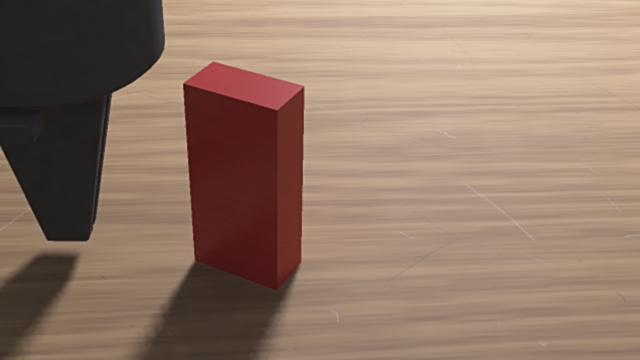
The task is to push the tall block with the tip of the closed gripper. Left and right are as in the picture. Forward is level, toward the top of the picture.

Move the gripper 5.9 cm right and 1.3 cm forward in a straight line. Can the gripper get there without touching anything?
No.
